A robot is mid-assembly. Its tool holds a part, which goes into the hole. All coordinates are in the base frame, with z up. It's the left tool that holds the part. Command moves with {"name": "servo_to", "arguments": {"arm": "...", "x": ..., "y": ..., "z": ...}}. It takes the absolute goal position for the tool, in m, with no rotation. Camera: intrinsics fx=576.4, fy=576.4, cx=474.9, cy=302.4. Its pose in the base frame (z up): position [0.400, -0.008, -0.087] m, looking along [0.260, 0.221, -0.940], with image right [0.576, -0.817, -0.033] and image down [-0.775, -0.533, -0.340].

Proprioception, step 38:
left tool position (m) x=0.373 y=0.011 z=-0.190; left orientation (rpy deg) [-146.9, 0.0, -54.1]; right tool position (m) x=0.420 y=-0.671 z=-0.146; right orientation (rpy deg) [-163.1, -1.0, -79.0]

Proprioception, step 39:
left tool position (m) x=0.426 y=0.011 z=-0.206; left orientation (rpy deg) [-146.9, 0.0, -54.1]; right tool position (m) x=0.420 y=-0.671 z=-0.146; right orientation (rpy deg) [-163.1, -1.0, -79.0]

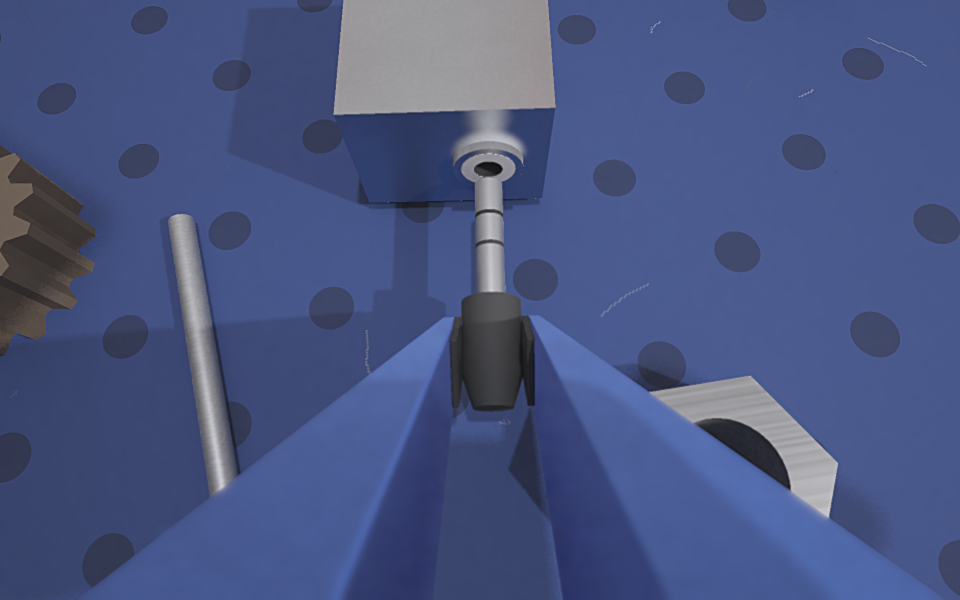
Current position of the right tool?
x=0.420 y=-0.671 z=-0.146

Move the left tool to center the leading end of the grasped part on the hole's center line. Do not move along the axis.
{"name": "servo_to", "arguments": {"arm": "left", "x": 0.426, "y": 0.011, "z": -0.206}}

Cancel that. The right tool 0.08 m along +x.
{"name": "servo_to", "arguments": {"arm": "right", "x": 0.500, "y": -0.671, "z": -0.146}}
